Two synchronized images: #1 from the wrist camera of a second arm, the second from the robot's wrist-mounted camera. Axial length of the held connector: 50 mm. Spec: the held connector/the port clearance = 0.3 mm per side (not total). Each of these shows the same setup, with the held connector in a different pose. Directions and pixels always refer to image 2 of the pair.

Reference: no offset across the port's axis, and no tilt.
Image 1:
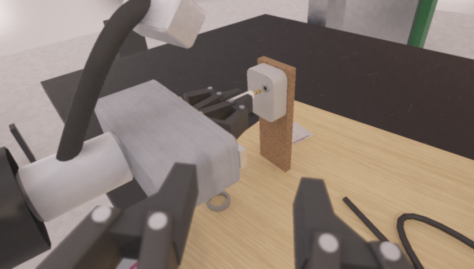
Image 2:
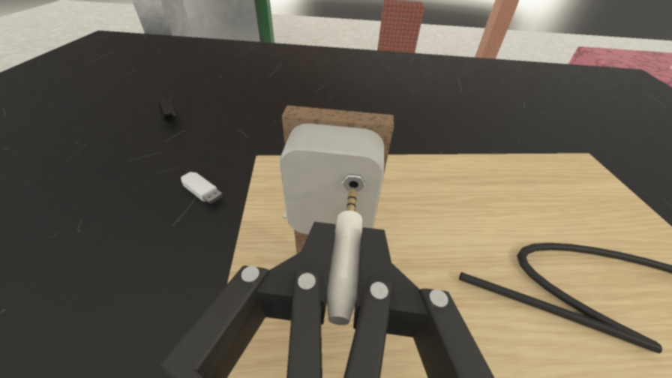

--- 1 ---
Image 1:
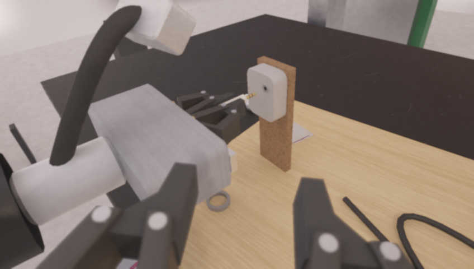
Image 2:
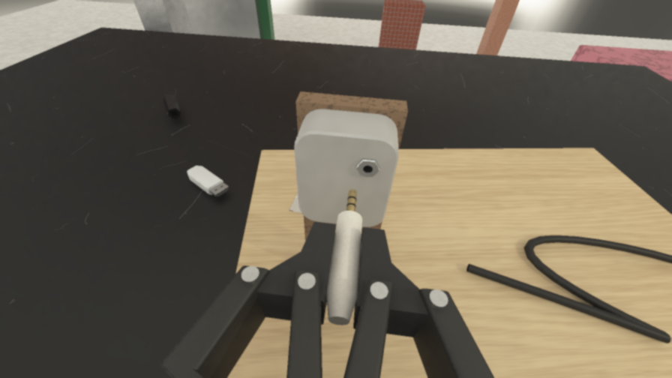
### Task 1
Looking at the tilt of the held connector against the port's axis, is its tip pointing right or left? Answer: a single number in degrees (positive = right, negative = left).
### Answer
0

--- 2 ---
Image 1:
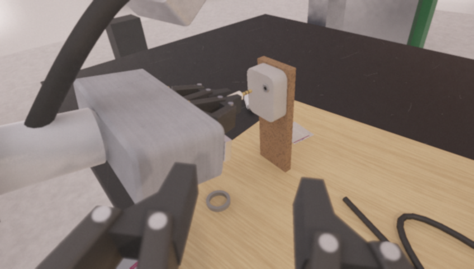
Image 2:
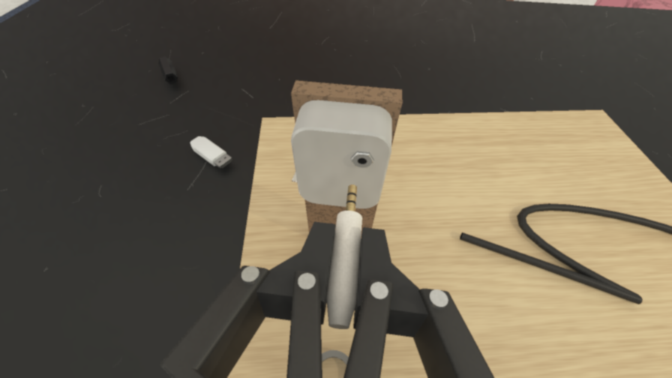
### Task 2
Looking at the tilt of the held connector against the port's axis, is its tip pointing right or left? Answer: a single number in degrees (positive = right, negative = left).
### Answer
-1

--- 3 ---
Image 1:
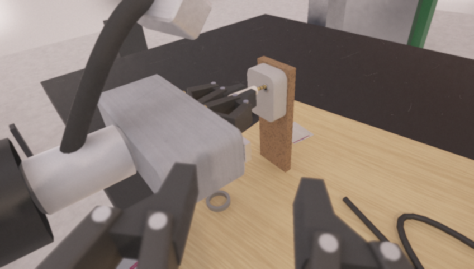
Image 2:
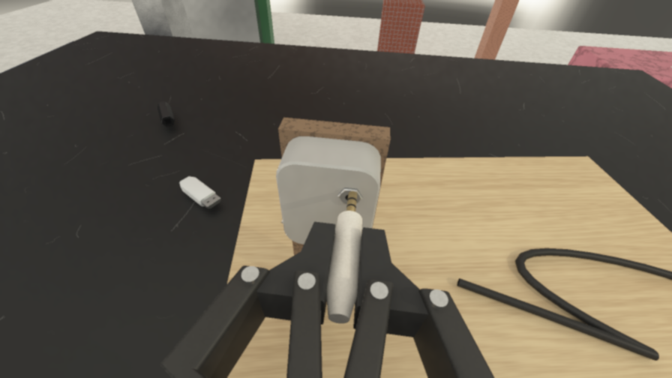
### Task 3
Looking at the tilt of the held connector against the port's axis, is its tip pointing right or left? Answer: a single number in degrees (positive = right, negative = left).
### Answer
0

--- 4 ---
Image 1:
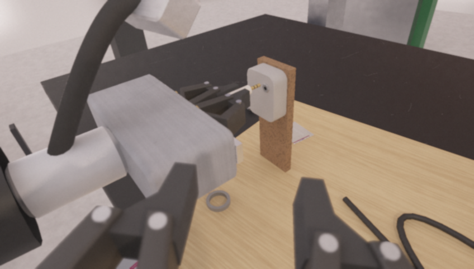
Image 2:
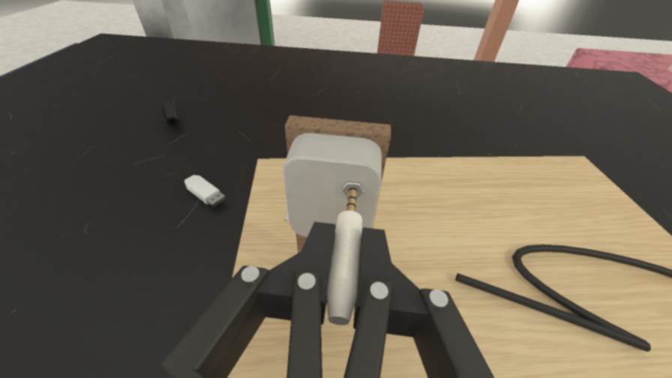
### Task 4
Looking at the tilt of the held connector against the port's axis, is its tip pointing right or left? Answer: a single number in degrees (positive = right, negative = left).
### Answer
0
